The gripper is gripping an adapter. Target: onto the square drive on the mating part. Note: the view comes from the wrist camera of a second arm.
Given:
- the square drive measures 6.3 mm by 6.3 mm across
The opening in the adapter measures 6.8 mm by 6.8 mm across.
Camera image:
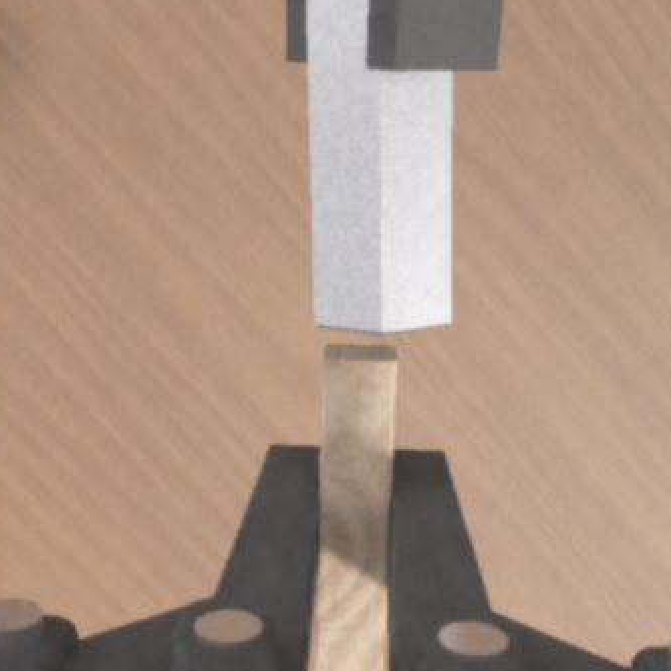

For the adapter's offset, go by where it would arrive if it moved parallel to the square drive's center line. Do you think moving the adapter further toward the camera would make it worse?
No
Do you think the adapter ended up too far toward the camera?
No
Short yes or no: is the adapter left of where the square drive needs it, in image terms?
No
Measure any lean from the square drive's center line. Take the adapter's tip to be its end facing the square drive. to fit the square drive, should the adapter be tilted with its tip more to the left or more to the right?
left
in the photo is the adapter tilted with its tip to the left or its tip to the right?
right
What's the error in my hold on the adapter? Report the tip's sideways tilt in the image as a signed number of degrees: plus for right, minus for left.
3°
